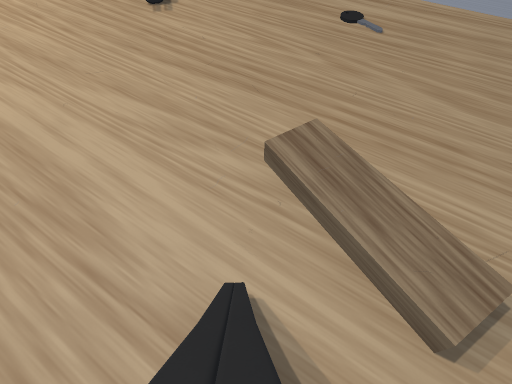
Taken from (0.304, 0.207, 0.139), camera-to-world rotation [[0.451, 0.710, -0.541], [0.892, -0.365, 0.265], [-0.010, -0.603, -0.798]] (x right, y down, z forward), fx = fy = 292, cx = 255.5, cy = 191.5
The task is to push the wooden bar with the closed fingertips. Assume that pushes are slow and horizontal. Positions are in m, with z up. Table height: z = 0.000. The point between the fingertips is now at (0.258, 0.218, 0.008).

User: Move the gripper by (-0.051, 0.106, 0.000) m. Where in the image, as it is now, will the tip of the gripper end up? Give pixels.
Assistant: (351, 141)

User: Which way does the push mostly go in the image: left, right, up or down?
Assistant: up

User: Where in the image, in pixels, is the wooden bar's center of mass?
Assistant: (362, 210)

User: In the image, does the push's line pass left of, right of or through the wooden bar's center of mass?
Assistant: Left of it

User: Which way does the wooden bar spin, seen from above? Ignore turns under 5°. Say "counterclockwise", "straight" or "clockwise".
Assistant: clockwise
